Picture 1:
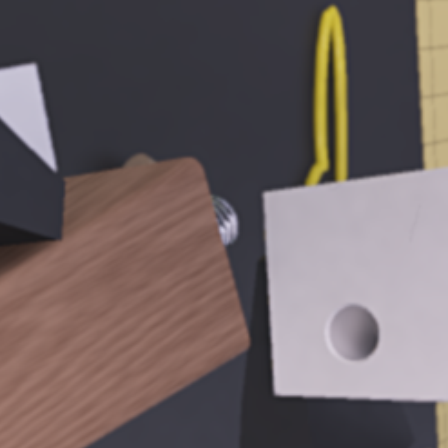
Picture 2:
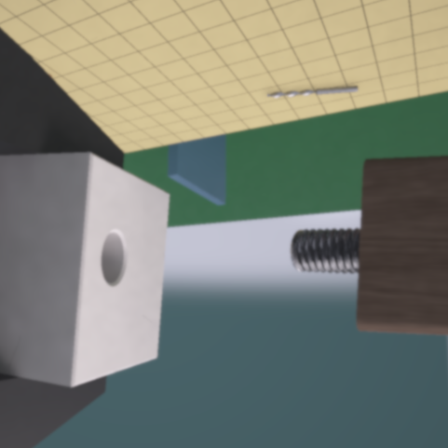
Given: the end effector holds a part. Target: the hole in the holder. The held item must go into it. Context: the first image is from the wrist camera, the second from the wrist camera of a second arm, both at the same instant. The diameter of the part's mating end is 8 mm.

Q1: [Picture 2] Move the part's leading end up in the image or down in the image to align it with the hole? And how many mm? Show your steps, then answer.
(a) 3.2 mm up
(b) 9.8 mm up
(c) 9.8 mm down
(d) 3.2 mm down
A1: Tip at (299, 250), hole at (114, 257)
Gap along the axis ≈ 28.4 mm
Pushed straight in, it lands at (156, 243)
Its miss has a component of 16.8 px up in the image
Scale that way ≈ 5.25 px/mm
Offset = 16.8 / 5.25 = 3.2 mm
So: d

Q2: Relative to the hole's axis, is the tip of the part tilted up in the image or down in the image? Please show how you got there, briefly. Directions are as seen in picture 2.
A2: Tip at (299, 250)
20 mm back along its center line: (422, 251)
If it were straight, that would be at (424, 256)
The difference has a component of 4.4 px up in the image
At about 6.21 px/mm, that's 4.4 / 6.21 = 0.7 mm
Its tail end leans asin(0.7 / 20) = 2° that way, so its tip points down in the image
So: Down

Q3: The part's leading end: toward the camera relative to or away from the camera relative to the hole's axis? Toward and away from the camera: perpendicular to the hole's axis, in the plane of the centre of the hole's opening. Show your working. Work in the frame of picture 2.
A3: Picture 2: tip at (299, 250), hole at (114, 257)
Picture 1: tip at (215, 221), hole at (352, 333)
Let g be the gap along the axis, d the offset away from picture 2's camera, and s the offset downward in picture 2
s ≈ -3.2 mm
In picture 2 it looks 33.7 mm out along the axis: 0.89 g + 0.45 d + 0.01 s = 33.7
In picture 1 it looks -19.0 mm across the axis (down is positive): -0.99 d + 0.11 s = -19.0
Solving: g = 28.4 mm, d = 18.8 mm
So: Away

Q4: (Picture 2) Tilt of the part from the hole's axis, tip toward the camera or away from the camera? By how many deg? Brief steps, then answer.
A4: If it were straight, the part would be seen about 84° from end-on
It's seen about 65° from end-on
Its tail end leans 84 - 65 = 19° toward the camera, so its tip points away from the camera
So: Away, 19°
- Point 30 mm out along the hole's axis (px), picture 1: (240, 354)
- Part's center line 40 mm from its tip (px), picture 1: (15, 345)
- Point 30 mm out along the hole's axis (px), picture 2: (296, 269)
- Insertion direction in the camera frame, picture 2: [-0.91, -0.06, 0.41]
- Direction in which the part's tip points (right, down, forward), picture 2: [-0.72, -0.01, 0.69]
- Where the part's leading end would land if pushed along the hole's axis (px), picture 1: (323, 219)

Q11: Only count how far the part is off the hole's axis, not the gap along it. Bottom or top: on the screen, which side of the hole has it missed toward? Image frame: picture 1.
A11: top

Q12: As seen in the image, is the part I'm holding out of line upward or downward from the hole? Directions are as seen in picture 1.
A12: upward
